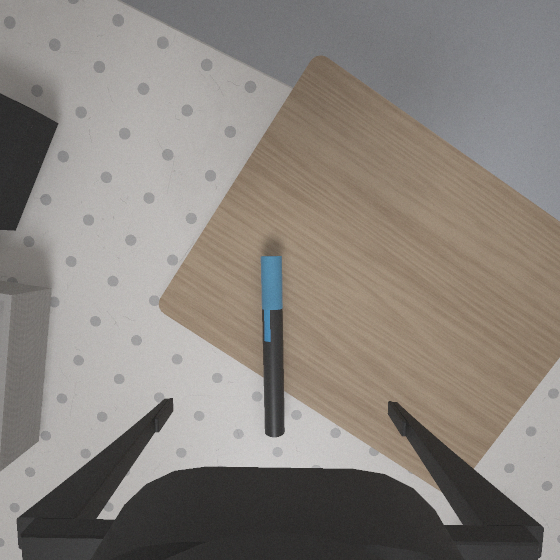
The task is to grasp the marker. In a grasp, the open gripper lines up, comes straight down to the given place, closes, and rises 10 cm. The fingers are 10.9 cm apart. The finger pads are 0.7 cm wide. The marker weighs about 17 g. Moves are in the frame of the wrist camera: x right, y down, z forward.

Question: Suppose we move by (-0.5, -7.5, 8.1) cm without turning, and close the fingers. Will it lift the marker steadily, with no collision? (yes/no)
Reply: yes

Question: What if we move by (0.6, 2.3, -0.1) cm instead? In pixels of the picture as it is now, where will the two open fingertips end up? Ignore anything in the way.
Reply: (185, 451) and (400, 454)

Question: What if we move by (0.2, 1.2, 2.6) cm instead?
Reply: (191, 407) and (377, 410)

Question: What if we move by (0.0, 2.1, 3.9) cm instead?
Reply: (193, 414) and (367, 416)

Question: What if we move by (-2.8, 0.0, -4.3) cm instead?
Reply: (61, 448) and (351, 452)
